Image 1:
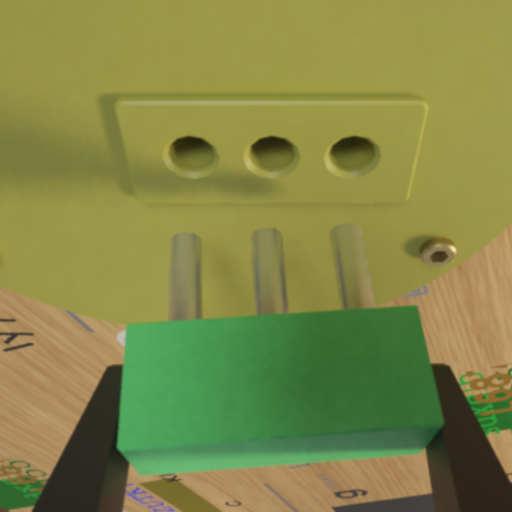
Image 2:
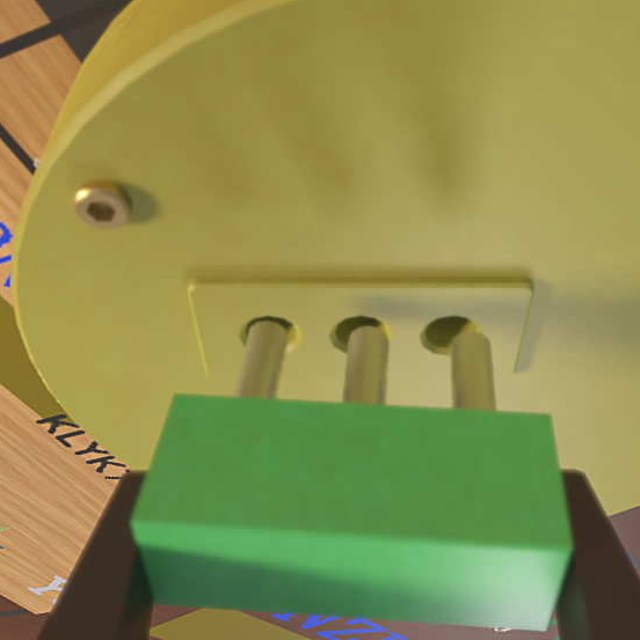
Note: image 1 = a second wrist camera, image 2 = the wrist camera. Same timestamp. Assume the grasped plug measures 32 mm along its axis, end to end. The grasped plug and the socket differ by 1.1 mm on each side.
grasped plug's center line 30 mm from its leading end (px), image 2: (350, 564)
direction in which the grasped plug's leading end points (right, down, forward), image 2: [0.07, -0.63, 0.78]
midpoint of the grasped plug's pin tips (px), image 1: (266, 236)
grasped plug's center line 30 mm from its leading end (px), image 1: (281, 439)
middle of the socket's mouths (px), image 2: (360, 336)
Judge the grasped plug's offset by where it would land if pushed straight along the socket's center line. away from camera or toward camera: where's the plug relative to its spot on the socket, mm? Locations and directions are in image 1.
away from camera, 8.7 mm
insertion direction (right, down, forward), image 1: [-0.01, -0.74, 0.67]
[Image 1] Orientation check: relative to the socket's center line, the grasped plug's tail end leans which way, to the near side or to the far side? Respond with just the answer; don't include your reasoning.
far side
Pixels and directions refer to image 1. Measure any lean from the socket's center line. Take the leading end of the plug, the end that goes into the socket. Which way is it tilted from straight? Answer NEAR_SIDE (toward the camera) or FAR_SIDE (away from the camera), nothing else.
NEAR_SIDE
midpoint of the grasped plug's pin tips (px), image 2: (369, 341)
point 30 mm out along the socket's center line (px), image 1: (270, 327)
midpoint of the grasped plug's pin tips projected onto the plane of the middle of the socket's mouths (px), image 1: (266, 199)
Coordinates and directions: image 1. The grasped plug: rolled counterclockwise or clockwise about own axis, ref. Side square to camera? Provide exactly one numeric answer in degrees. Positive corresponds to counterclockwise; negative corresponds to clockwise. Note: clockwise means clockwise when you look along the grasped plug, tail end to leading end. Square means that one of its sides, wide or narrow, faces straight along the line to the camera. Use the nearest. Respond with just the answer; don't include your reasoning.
-1.7
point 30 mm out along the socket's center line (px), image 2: (362, 550)
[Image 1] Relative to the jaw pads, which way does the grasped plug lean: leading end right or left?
left
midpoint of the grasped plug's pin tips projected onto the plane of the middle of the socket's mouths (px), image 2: (368, 292)
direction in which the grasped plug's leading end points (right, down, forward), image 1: [-0.08, -0.83, 0.55]
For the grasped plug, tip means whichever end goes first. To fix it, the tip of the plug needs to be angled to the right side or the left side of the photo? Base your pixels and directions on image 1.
It needs to be angled to the right side.
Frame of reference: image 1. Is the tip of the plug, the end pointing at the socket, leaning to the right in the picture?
No
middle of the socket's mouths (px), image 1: (271, 157)
